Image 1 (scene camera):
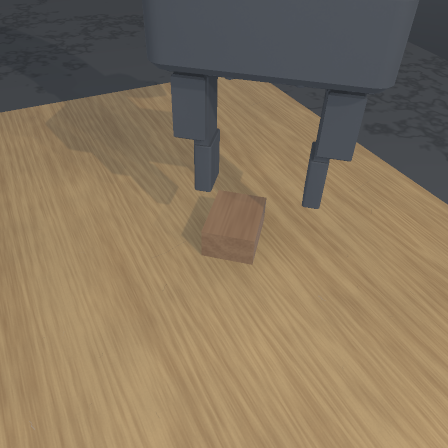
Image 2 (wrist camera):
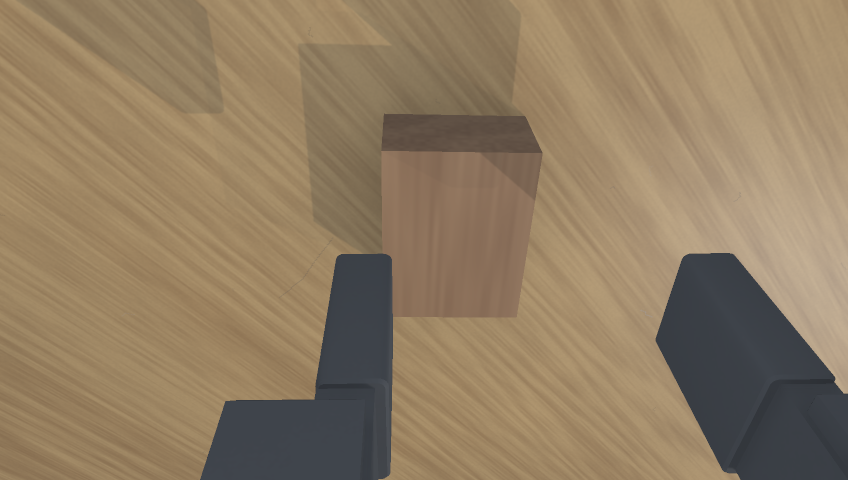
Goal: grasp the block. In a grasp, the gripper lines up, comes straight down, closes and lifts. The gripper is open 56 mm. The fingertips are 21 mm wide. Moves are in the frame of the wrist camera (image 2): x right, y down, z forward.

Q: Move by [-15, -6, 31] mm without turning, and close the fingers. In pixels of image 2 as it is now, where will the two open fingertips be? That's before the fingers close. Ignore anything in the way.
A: [341, 266] and [559, 265]

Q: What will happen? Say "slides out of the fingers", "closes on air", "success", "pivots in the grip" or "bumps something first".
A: success
